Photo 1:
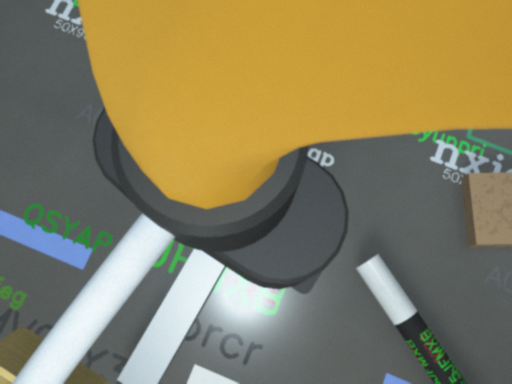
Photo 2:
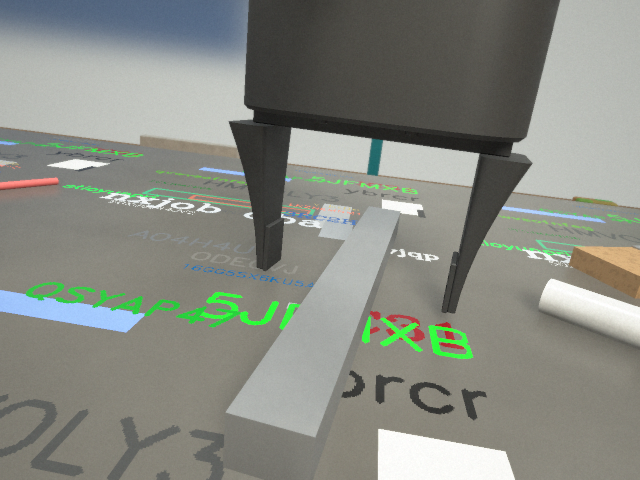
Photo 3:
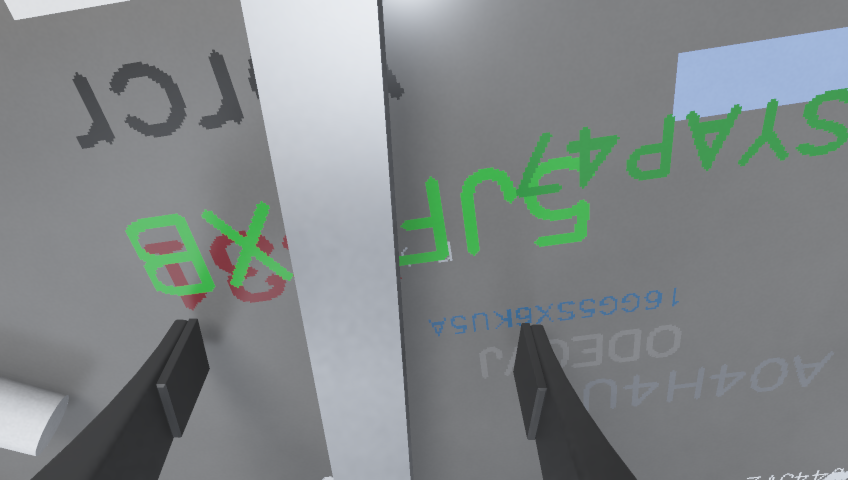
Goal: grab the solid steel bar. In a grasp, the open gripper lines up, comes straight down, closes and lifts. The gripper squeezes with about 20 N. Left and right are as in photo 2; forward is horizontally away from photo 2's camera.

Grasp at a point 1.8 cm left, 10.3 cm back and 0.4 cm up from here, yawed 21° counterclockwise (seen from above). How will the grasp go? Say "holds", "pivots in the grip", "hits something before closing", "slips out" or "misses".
pivots in the grip
